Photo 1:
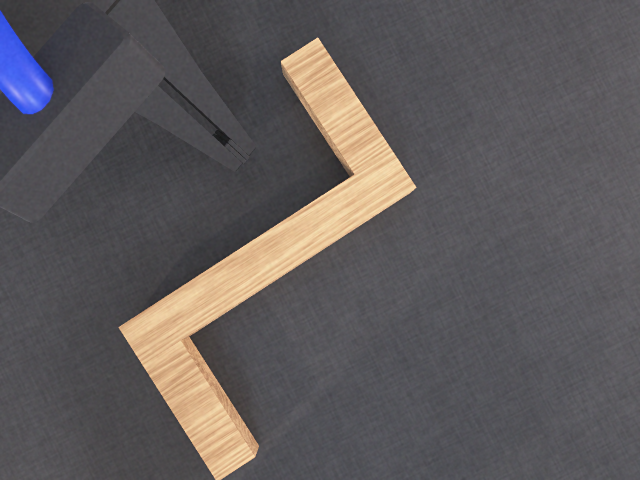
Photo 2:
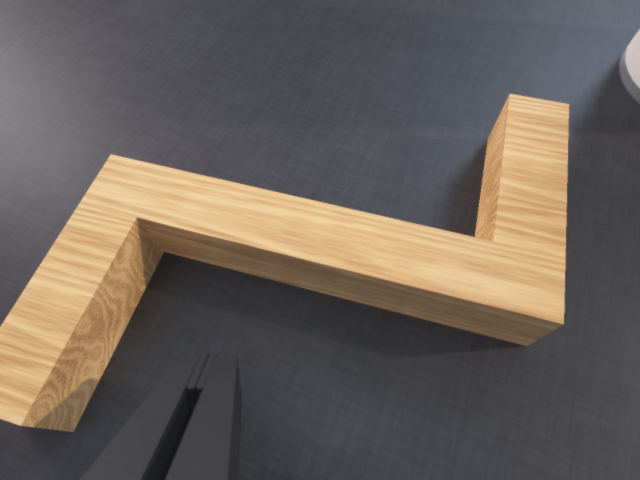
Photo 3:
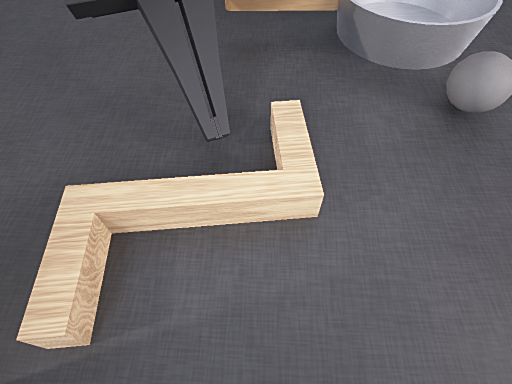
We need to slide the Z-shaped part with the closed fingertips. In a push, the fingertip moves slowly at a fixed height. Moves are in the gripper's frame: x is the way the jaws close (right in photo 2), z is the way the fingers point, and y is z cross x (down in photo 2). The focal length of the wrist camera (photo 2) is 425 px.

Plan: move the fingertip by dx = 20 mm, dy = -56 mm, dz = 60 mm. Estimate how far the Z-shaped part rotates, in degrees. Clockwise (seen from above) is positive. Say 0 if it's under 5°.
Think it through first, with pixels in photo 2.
The push goes from [213, 374] to [287, 150].
In photo 2, it goes mostly up.
The center of mass is at [312, 247]. Projected to the push's height, it's at [311, 240].
The push's line passes left of the center of mass.
Pushing up, left of the center of mass, turns it clockwise.
Answer: 24

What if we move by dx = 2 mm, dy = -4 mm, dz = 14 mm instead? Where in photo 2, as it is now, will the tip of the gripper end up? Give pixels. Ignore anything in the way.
[229, 336]
